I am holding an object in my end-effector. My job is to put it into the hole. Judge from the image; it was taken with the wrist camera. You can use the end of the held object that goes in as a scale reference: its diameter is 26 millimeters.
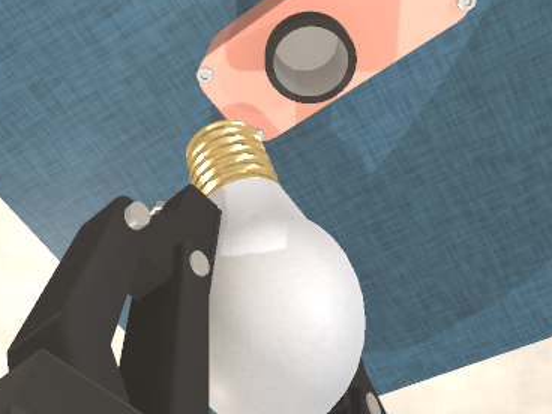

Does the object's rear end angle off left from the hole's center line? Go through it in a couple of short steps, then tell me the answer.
Leading end at [223, 147]
50 mm back along its center line: [266, 294]
If it were straight, that would be at [195, 272]
The difference has a component of 70.2 px right
At about 4.42 px/mm, that's 70.2 / 4.42 = 15.9 mm
Its rear end leans asin(15.9 / 50) = 19° that way, so its leading end points left
Final answer: No
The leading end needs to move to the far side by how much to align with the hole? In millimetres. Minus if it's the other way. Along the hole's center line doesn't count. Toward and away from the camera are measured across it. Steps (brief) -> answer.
Leading end at [223, 147], hole at [310, 62]
Gap along the axis ≈ 18.0 mm
Pushed straight in, it lands at [229, 121]
Its miss has a component of 62.8 px to the far side
Scale that way ≈ 2.5 px/mm
Offset = 62.8 / 2.5 = 25.1 mm
Final answer: -25.1
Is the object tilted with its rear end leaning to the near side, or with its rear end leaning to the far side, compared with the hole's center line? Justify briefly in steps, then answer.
If it were straight, the object would be seen about 33° from end-on
It's seen about 45° from end-on
Its rear end leans 45 - 33 = 12° to the far side, so its leading end points to the near side
Final answer: Far side
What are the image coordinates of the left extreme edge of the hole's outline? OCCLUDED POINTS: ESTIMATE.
[273, 60]
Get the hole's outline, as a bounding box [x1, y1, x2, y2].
[273, 26, 347, 96]
